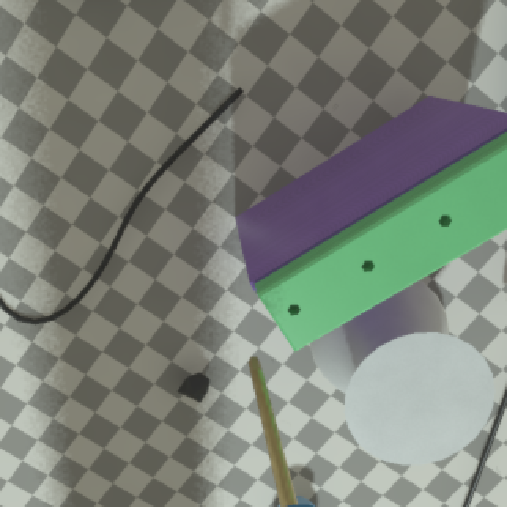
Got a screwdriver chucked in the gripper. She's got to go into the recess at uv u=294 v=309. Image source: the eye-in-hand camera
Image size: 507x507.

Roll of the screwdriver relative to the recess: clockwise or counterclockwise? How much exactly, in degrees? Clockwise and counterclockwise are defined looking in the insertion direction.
Hard to tell from this view: probably between 13 degrees clockwise and 23 degrees counterclockwise. A closer look or another angle would help.
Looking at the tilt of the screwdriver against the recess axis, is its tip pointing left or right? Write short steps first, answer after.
Tip at (253, 361)
50 mm back along its center line: (274, 443)
If it were straight, that would be at (269, 447)
The difference has a component of 5.2 px right
At about 3.93 px/mm, that's 5.2 / 3.93 = 1.3 mm
Its tail end leans asin(1.3 / 50) = 1° that way, so its tip points left
So: Left
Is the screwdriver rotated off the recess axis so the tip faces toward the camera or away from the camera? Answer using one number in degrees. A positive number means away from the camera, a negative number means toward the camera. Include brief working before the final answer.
If it were straight, the screwdriver would be seen about 26° from end-on
It's seen about 25° from end-on
Its tail end leans 26 - 25 = 1° toward the camera, so its tip points away from the camera
So: +1
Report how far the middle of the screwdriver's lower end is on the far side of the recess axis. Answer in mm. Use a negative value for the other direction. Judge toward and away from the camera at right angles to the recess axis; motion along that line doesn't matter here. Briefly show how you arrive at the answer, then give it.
Tip at (253, 361), recess at (294, 309)
Gap along the axis ≈ 19.4 mm
Pushed straight in, it lands at (249, 336)
Its miss has a component of 14.6 px away from the camera
Scale that way ≈ 2.64 px/mm
Offset = 14.6 / 2.64 = 5.5 mm
So: +5.5
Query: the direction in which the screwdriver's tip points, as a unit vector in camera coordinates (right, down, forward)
[-0.04, -0.32, 0.95]
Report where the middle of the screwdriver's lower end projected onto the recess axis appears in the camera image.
(302, 332)
